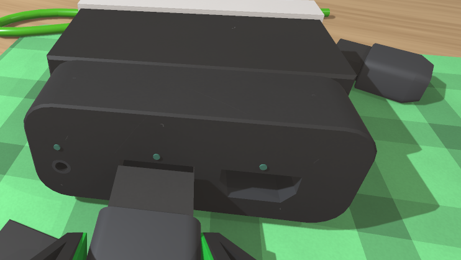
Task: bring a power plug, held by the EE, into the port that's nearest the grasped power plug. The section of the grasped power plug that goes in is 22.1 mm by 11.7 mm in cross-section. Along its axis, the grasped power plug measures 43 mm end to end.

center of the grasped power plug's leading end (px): (155, 181)
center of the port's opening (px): (156, 176)
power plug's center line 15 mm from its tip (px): (149, 226)
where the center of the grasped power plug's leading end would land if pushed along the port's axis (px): (156, 176)
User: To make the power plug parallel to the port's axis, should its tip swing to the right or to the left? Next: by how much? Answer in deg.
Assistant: 0°
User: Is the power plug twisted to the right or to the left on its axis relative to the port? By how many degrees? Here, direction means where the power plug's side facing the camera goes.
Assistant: 0°
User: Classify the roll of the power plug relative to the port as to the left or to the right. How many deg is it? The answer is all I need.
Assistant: 0°
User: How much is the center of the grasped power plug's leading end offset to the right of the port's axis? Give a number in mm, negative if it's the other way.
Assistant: 0
